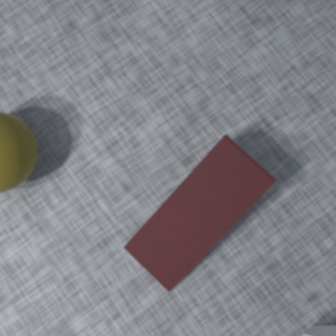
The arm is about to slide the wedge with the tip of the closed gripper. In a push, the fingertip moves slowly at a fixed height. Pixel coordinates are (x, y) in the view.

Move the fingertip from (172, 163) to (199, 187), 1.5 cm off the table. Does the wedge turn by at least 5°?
No
